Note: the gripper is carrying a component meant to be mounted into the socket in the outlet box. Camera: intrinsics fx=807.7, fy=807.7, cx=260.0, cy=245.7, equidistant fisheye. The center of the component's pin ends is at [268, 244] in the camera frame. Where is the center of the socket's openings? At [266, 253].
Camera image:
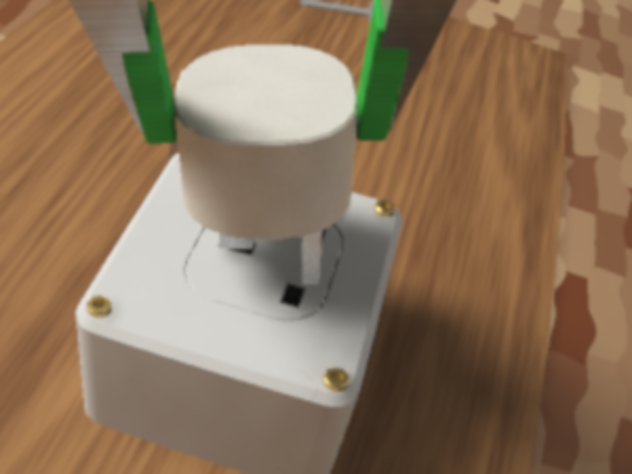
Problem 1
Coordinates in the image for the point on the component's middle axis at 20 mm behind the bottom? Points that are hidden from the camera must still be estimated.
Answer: [267, 177]
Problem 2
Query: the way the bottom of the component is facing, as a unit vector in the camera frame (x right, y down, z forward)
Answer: [0.02, 0.74, 0.67]
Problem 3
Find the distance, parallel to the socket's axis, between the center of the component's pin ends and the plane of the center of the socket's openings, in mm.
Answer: 3 mm
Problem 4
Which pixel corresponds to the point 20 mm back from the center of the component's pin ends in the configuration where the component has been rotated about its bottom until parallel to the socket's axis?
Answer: [278, 179]
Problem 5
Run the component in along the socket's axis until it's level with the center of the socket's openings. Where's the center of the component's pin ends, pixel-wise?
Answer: [266, 252]
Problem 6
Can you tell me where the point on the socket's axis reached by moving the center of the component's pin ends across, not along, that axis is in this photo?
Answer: [268, 244]
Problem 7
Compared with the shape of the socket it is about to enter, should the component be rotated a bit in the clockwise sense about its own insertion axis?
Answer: Yes
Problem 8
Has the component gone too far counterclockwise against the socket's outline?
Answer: Yes
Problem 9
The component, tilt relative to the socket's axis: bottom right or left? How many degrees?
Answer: 7° right
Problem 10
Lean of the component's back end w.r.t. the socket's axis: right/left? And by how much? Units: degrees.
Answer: 7° left
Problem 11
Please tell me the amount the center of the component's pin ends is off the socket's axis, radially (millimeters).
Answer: 0
